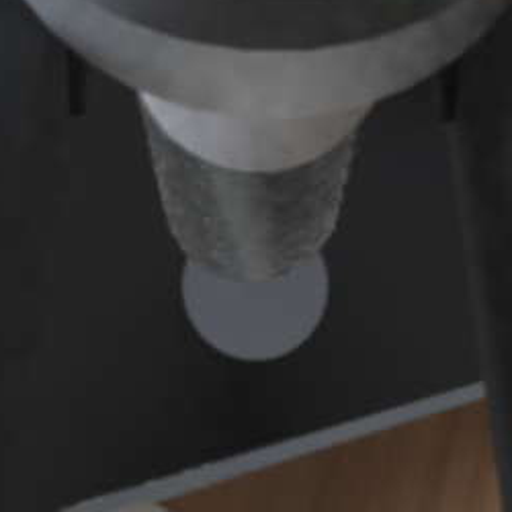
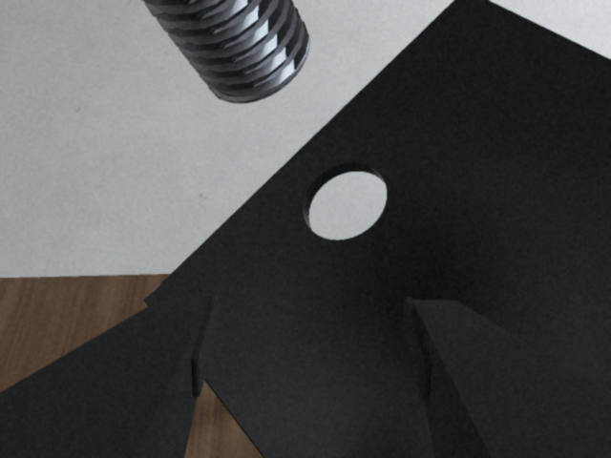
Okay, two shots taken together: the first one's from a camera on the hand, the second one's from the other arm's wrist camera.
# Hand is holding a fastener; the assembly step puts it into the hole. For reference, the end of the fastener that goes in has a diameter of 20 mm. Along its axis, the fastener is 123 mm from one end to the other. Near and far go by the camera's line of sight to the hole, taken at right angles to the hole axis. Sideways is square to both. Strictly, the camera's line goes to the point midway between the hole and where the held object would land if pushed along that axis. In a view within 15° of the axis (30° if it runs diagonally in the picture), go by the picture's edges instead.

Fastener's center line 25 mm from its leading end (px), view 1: [253, 149]

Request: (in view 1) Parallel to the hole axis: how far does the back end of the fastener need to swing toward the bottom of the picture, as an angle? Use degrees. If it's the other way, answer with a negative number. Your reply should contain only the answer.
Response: 0.0
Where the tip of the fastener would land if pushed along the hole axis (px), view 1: [248, 261]
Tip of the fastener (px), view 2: [258, 59]

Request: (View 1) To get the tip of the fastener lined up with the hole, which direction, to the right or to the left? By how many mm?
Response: 1.0 mm right

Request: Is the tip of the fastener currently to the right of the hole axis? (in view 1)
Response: No

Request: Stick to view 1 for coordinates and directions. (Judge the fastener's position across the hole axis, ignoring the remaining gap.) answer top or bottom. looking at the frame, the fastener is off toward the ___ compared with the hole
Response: top

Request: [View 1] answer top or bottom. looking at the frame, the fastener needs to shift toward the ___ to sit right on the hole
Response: bottom
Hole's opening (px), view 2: [344, 200]
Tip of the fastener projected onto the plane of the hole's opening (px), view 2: [352, 206]
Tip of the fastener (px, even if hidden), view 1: [251, 195]
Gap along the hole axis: 52.3 mm
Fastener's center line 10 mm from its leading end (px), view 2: [232, 18]

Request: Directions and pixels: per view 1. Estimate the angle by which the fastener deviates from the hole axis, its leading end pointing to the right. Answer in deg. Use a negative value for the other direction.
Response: 0.0
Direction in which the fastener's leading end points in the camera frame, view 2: [0.36, 0.45, 0.82]
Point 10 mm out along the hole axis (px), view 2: [329, 178]
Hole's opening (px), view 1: [255, 281]
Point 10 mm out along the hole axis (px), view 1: [255, 272]

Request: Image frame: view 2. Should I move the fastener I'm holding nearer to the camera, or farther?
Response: I should move it farther.

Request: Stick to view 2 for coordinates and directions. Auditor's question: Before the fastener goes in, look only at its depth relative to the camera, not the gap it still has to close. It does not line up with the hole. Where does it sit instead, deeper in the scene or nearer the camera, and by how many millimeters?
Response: Nearer the camera, 2.8 mm
